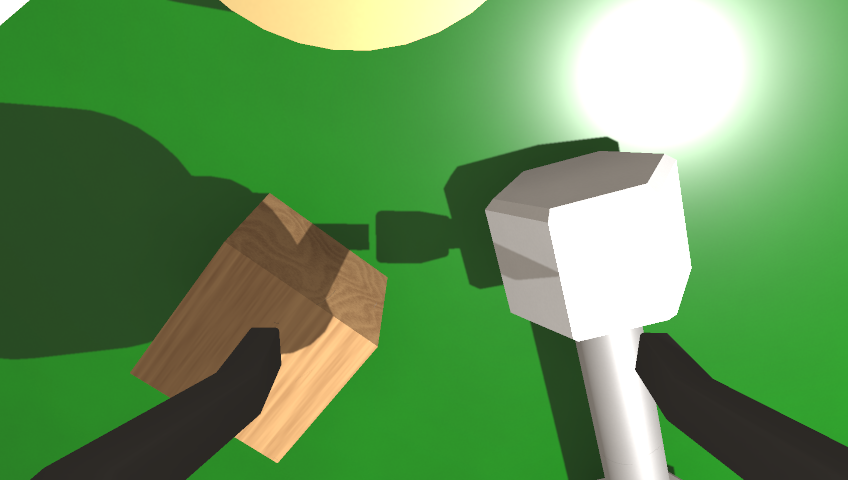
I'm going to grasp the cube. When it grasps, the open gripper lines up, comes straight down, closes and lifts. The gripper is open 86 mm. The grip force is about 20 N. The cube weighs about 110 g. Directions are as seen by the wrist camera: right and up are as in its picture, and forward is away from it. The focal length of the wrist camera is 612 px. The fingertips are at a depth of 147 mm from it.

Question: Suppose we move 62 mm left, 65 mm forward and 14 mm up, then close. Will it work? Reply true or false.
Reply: false

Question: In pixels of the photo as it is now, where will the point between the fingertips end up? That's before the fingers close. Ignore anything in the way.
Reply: (269, 275)

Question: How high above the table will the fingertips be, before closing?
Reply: 28 mm
